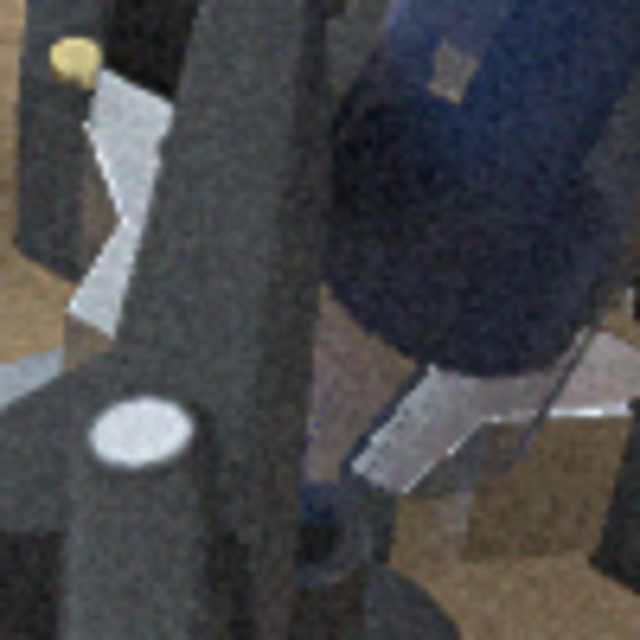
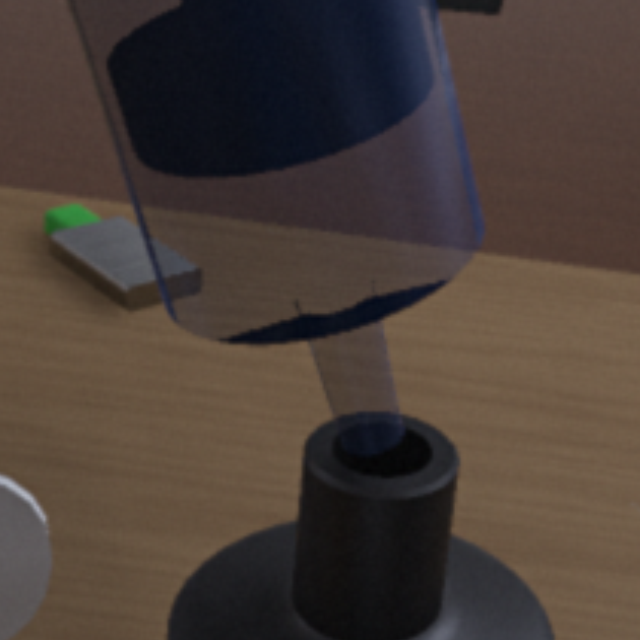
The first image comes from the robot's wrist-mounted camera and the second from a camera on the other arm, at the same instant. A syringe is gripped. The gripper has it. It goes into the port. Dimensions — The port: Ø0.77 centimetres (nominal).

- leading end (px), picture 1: (313, 500)
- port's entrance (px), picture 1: (293, 528)
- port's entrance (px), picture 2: (382, 449)
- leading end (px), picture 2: (373, 436)
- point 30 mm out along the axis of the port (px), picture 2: (421, 75)
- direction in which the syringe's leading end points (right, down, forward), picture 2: [0.19, 0.89, 0.42]
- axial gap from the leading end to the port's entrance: 2.0 mm
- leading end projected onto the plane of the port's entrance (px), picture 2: (371, 459)
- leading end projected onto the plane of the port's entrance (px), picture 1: (312, 520)
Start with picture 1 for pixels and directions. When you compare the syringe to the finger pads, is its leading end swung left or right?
left
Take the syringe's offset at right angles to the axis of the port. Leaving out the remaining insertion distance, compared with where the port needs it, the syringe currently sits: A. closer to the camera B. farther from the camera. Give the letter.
B
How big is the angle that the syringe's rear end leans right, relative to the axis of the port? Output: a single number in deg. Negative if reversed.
17
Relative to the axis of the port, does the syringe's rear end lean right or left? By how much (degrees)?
right, 17°
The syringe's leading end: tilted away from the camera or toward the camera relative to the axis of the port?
away
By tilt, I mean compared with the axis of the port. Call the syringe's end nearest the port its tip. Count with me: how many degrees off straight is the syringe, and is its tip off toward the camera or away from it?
6 degrees, away from the camera.
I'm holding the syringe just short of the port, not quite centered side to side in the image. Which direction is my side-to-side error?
Rightward.
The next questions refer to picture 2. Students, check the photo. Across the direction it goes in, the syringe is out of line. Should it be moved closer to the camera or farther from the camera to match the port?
Farther
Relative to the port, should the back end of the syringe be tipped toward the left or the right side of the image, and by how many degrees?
Toward the right side, 18 degrees
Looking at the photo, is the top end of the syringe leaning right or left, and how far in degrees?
Left, 18°
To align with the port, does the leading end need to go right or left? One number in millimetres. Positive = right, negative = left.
0.8
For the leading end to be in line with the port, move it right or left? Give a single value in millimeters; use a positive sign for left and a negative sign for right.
-0.8
